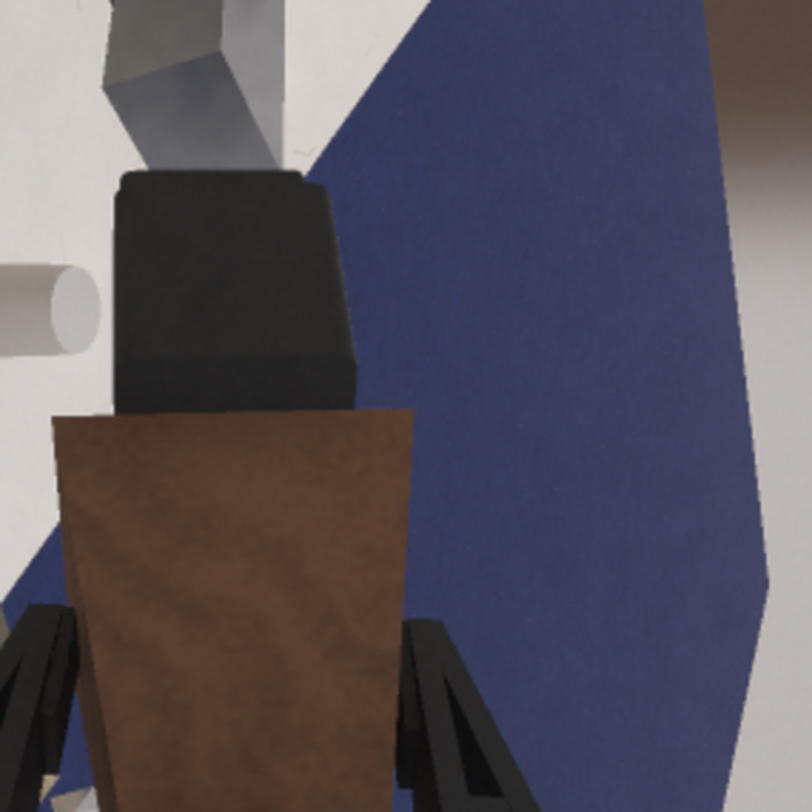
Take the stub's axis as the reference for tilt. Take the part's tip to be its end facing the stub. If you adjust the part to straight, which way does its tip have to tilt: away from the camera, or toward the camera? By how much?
Toward the camera, 4 degrees
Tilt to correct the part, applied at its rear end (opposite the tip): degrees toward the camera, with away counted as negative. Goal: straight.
-4°
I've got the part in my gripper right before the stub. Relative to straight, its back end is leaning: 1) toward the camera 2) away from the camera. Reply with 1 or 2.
1
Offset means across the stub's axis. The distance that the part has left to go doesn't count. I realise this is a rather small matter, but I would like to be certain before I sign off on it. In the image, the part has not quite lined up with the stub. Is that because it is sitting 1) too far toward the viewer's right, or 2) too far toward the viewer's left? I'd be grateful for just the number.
1
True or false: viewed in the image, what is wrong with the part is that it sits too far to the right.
True
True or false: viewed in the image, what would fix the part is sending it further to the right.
False
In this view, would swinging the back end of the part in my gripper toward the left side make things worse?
No
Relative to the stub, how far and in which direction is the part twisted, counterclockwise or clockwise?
It's twisted 23° clockwise.
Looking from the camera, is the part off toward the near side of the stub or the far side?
Far side
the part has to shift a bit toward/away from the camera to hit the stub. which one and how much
toward, 0.8 mm
